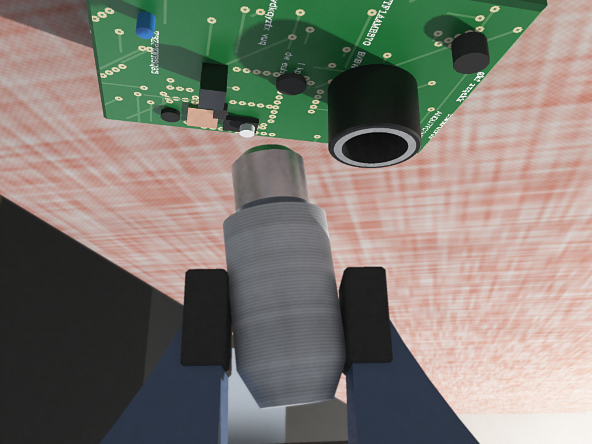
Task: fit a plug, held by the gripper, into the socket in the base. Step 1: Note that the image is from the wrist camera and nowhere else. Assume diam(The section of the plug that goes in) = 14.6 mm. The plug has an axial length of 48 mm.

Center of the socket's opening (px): [374, 148]
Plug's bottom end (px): [266, 155]
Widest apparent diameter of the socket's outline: 67 px
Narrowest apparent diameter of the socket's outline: 31 px
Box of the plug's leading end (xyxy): [241, 144, 291, 166]
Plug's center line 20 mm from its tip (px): [278, 250]
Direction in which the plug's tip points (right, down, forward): [-0.13, -0.94, 0.32]
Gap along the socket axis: 7.8 mm
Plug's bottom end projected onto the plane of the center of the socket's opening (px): [267, 121]

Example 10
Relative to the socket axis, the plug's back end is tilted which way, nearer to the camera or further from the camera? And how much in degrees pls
3° further

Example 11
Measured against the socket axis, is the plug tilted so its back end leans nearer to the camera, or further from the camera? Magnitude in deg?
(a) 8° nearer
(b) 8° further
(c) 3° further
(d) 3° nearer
c

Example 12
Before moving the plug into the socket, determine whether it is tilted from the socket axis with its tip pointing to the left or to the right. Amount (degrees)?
8° left

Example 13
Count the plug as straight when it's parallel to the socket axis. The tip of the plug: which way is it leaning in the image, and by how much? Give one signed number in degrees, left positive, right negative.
8°

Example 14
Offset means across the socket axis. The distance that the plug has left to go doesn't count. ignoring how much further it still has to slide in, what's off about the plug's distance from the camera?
it's too close
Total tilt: 8°
